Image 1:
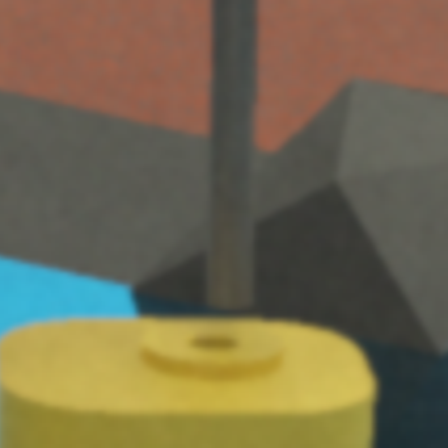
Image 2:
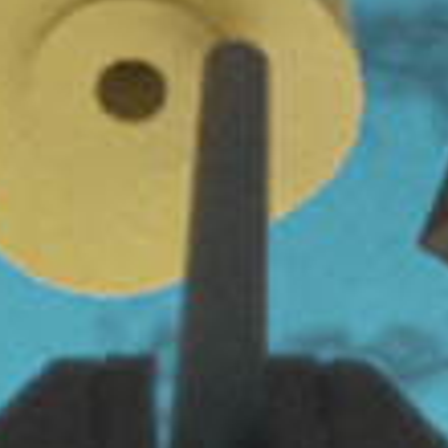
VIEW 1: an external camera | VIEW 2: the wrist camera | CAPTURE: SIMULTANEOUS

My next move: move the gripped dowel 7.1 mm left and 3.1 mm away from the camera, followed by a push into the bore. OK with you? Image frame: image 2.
Yes. It's already straight, so go ahead.
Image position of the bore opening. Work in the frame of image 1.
(212, 341)
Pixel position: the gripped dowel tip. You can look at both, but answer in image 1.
(230, 302)
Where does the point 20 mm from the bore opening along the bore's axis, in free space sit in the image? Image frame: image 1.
(220, 150)
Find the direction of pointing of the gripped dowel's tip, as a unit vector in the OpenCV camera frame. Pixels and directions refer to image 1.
[-0.03, 0.93, 0.36]
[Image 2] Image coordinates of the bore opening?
(131, 91)
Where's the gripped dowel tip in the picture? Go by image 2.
(236, 70)
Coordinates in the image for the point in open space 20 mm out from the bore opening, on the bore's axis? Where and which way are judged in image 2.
(115, 248)
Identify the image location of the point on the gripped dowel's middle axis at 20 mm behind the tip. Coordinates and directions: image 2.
(228, 224)
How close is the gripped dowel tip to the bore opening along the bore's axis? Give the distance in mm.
2.0 mm
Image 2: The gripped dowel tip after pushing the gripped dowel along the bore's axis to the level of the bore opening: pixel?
(236, 56)
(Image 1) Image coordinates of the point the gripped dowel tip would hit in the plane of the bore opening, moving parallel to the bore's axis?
(229, 321)
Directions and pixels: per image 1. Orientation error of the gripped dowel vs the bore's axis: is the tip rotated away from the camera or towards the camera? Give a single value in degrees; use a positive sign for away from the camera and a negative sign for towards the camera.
1
